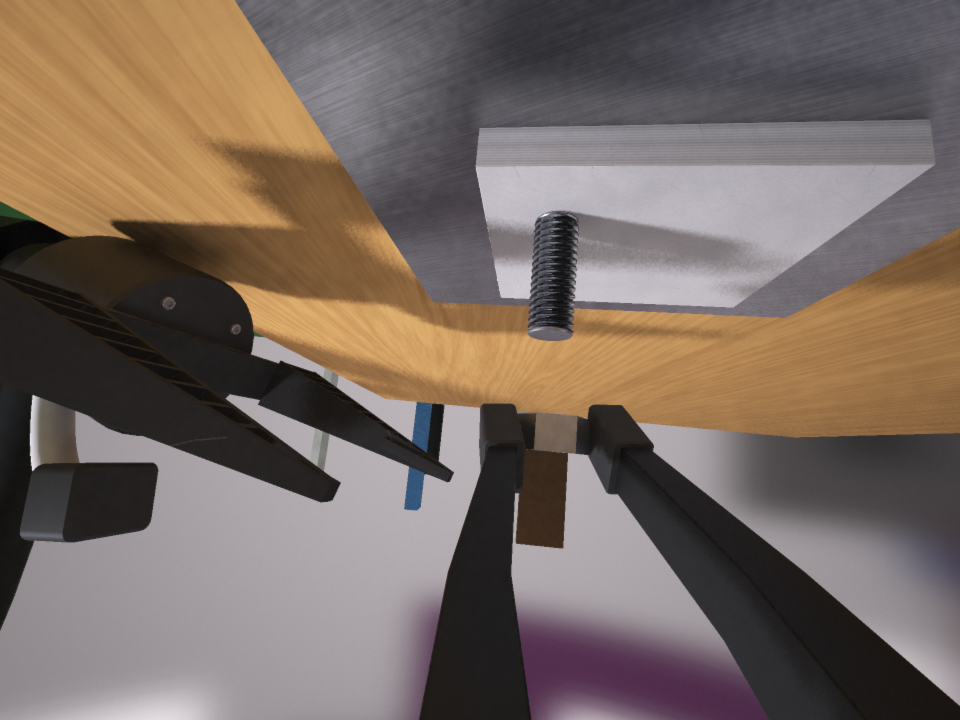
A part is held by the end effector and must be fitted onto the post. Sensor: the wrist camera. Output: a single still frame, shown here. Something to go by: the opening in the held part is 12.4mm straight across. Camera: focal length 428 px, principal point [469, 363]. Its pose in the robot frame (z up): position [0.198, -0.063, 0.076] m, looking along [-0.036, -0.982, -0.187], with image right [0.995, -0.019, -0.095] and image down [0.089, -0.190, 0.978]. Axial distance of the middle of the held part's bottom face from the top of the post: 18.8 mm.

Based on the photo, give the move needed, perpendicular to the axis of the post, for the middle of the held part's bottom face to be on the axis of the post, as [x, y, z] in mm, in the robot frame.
[-5.4, 20.5, 0.0]
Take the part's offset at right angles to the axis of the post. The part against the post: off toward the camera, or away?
away
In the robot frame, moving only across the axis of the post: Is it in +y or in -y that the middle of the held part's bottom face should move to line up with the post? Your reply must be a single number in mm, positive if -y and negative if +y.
-20.5
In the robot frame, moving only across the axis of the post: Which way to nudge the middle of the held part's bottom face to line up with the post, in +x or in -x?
-x
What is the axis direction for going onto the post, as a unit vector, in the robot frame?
[0.00, 0.00, -1.00]
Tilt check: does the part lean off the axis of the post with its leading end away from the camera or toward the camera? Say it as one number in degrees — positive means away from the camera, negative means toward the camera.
0.0
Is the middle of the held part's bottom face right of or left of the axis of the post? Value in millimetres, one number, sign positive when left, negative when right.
-2.1
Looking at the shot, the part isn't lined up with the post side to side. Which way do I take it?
Left
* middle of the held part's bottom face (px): [552, 416]
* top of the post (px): [549, 335]
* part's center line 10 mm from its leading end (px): [550, 450]
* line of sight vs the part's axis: 85.3°
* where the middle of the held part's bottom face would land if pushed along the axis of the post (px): [556, 354]
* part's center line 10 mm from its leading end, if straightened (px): [550, 450]
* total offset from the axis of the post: 21.2 mm
